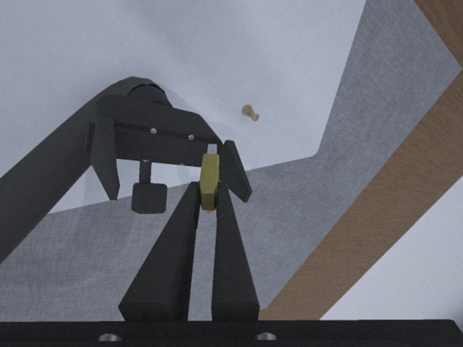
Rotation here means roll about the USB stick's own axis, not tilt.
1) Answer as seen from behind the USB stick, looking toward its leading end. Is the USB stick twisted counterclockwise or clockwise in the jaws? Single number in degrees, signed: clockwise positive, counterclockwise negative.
+1
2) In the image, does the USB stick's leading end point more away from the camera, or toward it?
away
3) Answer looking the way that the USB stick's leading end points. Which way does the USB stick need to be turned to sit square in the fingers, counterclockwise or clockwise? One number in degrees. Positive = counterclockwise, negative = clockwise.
+1
